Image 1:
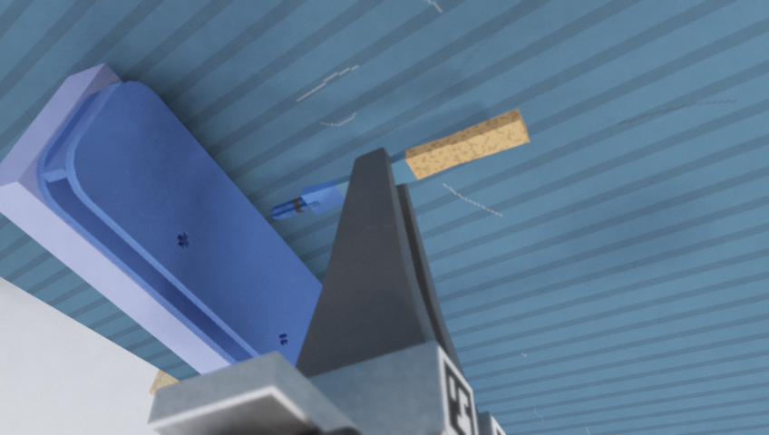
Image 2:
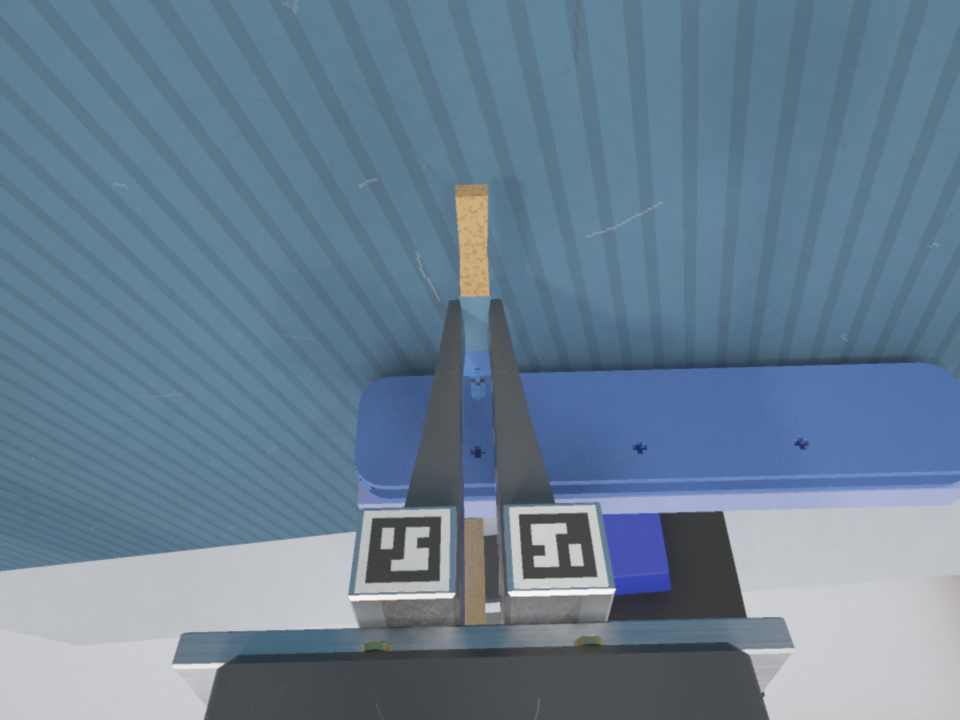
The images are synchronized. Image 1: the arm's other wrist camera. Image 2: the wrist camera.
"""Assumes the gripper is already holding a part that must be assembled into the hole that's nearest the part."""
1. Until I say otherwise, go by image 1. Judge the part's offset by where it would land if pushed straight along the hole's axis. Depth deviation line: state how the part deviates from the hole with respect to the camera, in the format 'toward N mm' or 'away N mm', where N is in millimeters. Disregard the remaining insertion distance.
away 3.2 mm

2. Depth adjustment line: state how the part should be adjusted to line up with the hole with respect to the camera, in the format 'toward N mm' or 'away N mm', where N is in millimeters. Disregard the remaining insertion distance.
toward 3.2 mm

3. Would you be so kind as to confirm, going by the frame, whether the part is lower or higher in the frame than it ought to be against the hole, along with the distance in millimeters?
Higher, 2.1 mm

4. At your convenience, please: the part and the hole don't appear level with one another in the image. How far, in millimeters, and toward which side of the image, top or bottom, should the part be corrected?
Toward the bottom, 2.1 mm

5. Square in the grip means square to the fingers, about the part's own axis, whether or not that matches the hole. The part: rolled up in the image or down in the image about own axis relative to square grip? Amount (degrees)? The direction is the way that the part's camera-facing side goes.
0°

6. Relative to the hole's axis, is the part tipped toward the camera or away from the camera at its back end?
Away

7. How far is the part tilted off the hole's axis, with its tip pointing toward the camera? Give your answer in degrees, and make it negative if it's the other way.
8
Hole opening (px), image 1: (183, 239)
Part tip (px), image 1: (273, 214)
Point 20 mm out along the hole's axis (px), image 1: (235, 229)
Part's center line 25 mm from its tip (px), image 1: (350, 187)
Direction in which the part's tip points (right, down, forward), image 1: [-0.89, 0.30, 0.33]
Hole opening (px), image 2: (477, 451)
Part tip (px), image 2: (478, 397)
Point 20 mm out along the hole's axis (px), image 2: (477, 425)
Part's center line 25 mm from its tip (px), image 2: (476, 340)
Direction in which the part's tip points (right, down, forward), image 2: [0.02, 0.69, 0.73]
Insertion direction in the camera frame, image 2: [0.01, 0.54, 0.84]
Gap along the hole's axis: 32.1 mm
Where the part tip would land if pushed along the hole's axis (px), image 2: (479, 441)
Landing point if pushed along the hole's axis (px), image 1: (189, 231)

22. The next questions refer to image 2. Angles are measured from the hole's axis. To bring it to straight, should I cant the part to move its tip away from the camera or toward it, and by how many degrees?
Tip away from the camera, 11°

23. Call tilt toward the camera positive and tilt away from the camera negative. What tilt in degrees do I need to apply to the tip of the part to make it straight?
-11°
